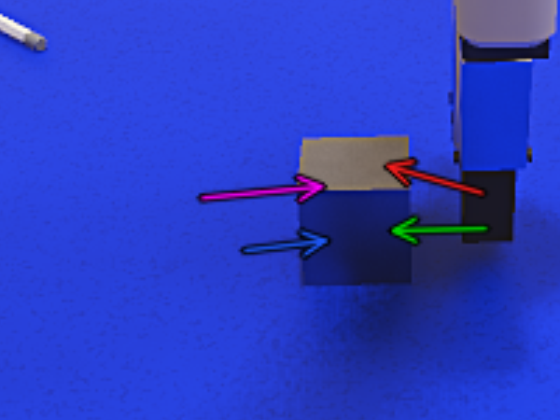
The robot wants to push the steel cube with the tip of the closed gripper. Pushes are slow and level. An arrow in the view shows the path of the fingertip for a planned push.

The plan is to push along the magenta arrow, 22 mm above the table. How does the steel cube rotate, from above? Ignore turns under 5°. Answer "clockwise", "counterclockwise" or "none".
clockwise
